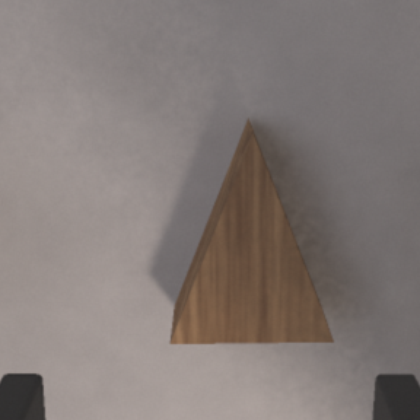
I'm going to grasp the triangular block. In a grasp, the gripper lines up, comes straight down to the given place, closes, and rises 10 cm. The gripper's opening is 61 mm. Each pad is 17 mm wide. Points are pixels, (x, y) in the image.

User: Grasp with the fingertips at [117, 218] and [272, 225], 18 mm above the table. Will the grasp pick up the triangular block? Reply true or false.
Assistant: false
